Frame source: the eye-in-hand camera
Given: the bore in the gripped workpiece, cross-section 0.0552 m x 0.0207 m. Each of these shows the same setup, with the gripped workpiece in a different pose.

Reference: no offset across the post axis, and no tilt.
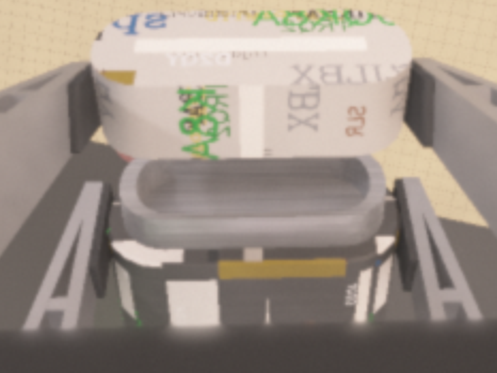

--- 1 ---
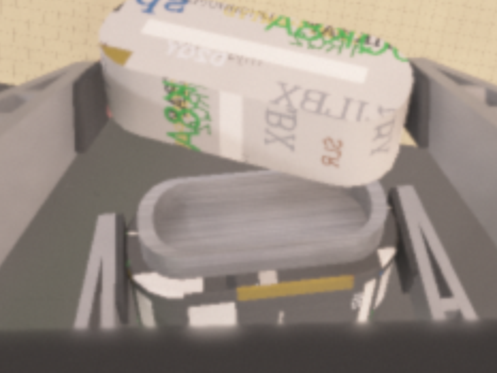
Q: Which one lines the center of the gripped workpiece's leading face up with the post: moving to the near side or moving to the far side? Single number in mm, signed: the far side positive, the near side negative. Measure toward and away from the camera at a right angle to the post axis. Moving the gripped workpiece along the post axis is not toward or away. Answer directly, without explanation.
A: -1
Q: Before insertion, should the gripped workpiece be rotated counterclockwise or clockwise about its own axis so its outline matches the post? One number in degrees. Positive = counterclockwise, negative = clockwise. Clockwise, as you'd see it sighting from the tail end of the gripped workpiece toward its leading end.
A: 24
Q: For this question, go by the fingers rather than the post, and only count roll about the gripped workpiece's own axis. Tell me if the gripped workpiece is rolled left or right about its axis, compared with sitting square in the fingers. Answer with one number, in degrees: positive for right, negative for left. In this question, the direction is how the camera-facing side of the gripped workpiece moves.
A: -18
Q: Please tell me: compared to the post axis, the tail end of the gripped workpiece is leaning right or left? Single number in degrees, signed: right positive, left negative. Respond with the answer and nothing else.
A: 0
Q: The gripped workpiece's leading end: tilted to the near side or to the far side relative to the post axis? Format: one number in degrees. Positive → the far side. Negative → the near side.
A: -3

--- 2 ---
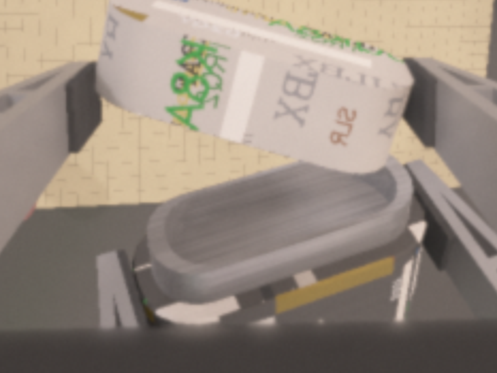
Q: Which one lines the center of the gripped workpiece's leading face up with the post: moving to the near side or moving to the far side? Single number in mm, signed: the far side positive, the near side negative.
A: -6
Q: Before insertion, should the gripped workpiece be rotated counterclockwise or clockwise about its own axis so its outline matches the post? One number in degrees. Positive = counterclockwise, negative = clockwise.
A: 31
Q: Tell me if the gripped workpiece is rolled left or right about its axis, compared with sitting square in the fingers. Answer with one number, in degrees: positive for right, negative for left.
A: -9
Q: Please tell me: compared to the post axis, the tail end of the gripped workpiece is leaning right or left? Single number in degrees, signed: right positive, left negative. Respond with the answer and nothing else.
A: 14
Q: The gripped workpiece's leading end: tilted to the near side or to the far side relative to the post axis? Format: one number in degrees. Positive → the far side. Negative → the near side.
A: -16

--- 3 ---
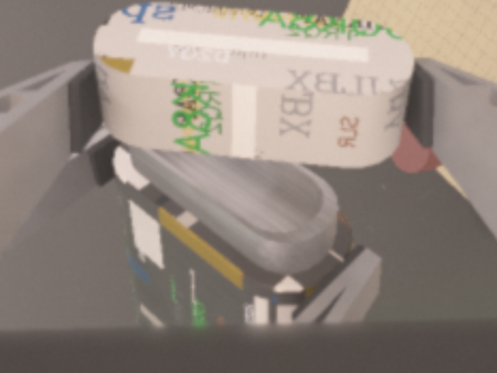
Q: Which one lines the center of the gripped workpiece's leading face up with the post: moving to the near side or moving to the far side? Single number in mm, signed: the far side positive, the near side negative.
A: 7
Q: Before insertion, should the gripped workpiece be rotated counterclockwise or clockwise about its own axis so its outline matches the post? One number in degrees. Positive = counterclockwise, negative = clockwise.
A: -37
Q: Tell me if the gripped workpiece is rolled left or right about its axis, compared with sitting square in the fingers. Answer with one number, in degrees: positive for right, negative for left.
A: -7
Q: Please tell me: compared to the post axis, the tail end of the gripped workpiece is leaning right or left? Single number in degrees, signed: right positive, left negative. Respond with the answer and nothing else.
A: 1
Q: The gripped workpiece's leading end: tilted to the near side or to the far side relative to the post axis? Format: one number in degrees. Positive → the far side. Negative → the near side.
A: 1

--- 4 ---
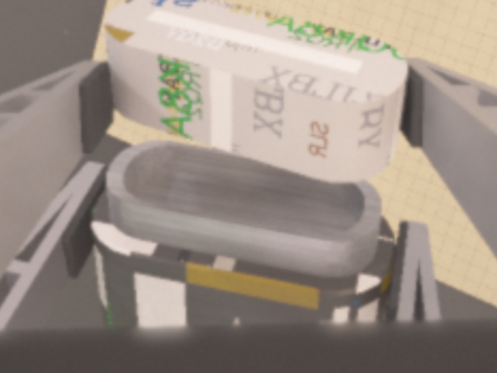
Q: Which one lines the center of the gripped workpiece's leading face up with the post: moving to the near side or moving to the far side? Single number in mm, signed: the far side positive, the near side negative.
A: -5
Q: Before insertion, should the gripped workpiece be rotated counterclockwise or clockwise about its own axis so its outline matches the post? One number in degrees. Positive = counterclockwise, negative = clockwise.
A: 11
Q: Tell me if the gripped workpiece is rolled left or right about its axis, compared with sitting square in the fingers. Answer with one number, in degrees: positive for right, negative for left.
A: -26
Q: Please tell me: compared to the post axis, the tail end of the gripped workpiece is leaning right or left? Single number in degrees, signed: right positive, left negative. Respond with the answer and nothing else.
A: 0
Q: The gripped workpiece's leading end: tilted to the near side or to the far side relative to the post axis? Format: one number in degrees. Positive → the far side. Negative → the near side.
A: 0

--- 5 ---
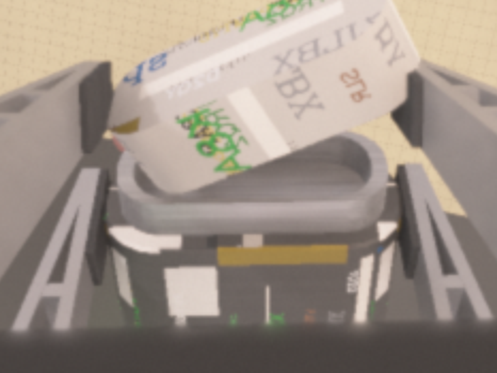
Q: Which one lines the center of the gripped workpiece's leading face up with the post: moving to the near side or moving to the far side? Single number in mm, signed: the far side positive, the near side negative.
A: 0
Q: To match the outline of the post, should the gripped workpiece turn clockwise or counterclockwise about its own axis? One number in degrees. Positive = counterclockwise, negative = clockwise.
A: 0
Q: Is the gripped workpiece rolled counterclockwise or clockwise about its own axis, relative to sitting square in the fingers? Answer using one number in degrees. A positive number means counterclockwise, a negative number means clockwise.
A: 0
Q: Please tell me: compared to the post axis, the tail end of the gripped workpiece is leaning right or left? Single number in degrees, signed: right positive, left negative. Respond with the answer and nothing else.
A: -27

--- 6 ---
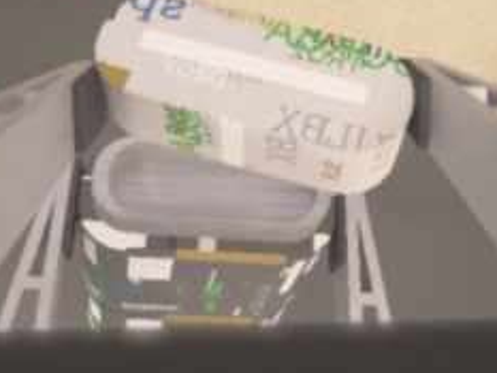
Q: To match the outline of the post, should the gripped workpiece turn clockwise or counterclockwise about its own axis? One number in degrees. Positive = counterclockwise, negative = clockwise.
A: 16
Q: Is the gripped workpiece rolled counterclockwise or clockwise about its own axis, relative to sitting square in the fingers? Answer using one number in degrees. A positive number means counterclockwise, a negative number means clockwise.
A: -18
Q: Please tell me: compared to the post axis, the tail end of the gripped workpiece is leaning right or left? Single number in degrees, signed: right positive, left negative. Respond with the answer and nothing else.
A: -8

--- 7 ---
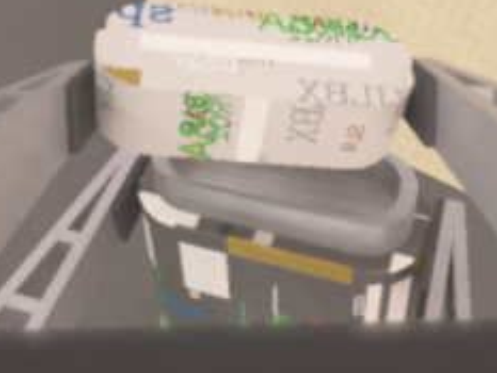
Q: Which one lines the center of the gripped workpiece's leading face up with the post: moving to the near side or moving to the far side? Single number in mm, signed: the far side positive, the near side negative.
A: -2
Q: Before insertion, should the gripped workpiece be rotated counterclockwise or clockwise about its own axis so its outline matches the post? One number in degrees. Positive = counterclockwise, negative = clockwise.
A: -19
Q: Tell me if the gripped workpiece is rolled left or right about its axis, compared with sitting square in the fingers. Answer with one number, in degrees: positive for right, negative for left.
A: 0
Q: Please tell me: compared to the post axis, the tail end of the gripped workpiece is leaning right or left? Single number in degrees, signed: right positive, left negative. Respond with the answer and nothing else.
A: 9
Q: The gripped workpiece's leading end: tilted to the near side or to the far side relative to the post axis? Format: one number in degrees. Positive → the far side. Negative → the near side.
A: 3
